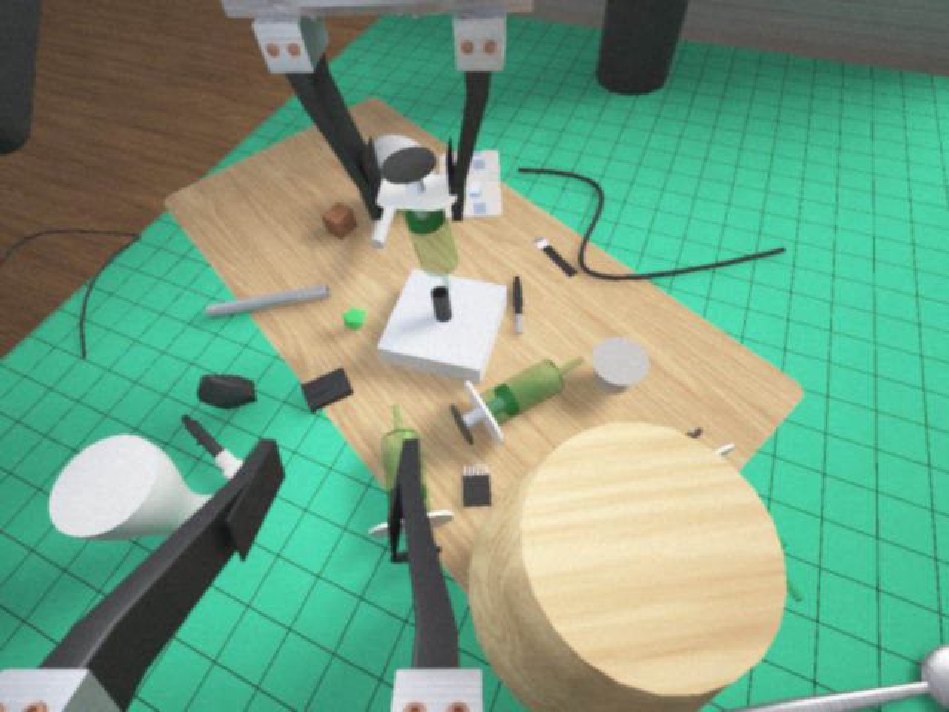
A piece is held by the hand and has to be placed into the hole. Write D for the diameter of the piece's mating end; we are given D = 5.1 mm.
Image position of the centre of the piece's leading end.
(448, 288)
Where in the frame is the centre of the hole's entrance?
(440, 292)
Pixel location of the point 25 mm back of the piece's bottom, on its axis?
(439, 259)
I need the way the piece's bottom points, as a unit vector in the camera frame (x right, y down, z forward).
[0.17, 0.54, 0.82]
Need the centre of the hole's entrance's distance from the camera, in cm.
29.9 cm
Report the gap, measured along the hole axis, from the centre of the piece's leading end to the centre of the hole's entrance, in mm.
2.8
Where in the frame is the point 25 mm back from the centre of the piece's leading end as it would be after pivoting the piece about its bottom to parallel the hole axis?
(444, 259)
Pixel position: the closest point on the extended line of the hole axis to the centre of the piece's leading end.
(439, 289)
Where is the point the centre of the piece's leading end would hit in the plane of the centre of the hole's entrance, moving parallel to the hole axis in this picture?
(448, 290)
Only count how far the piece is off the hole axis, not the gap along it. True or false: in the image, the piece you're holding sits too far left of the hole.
False
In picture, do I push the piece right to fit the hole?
No
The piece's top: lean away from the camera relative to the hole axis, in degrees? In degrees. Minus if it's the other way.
2.3
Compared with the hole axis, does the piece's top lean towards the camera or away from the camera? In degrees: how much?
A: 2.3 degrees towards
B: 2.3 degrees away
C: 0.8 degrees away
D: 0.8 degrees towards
B
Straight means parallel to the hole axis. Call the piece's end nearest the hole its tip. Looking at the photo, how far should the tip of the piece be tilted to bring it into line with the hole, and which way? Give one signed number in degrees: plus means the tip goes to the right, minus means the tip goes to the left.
-6.6°
